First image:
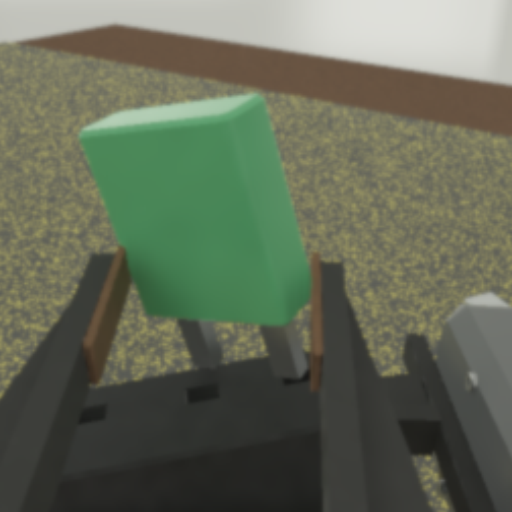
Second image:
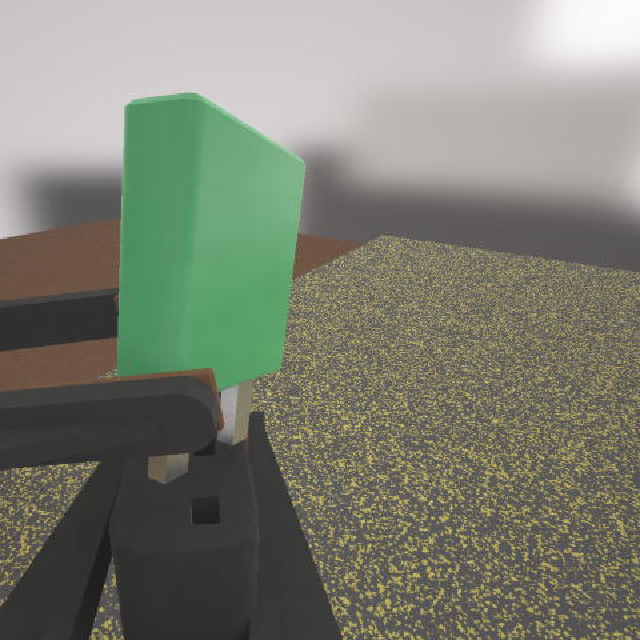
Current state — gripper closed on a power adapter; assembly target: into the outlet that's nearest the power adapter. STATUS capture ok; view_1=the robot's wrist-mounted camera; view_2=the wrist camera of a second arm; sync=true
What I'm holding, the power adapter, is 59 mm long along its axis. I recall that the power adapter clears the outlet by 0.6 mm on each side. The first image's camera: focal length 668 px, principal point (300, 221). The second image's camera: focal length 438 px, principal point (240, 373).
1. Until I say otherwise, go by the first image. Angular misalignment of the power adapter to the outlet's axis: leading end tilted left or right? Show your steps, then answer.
Leading end at (249, 368)
50 mm back along its center line: (181, 158)
If it were straight, that would be at (213, 160)
The difference has a component of 32.2 px left
At about 5.3 px/mm, that's 32.2 / 5.3 = 6.1 mm
Its tail end leans asin(6.1 / 50) = 7° that way, so its leading end points right
Final answer: Right
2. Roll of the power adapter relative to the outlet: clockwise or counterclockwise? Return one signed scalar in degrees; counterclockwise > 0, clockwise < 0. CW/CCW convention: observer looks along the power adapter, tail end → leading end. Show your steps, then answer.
Across its leading end, its midline runs from (198, 362) to (304, 375)
Matched to the outlet, that would run from (187, 386) to (310, 350)
So it's rolled about 36° clockwise
Final answer: -36
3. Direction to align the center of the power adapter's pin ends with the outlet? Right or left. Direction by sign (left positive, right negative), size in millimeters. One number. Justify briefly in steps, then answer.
Leading end at (249, 368), outlet at (250, 384)
Gap along the axis ≈ 4.5 mm
Pushed straight in, it lands at (251, 384)
Its miss has a component of 1.0 px right
Scale that way ≈ 4.48 px/mm
Offset = 1.0 / 4.48 = 0.2 mm
Final answer: 0.2
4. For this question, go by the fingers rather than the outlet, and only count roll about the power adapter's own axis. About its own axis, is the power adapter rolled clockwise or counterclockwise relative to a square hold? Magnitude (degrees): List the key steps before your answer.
Across its leading end, its midline runs from (198, 362) to (304, 375)
Square in the fingers, that would run from (187, 381) to (311, 355)
So it's rolled about 28° clockwise
Final answer: 28° clockwise
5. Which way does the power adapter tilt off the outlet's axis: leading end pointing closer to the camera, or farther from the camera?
Closer
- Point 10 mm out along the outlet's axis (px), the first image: (244, 348)
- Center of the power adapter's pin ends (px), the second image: (203, 456)
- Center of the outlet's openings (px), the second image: (204, 474)
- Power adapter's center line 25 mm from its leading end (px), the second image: (213, 334)
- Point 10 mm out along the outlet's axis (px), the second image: (203, 432)
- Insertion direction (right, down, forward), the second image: [0.00, 0.93, 0.37]
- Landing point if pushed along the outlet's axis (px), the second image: (204, 475)
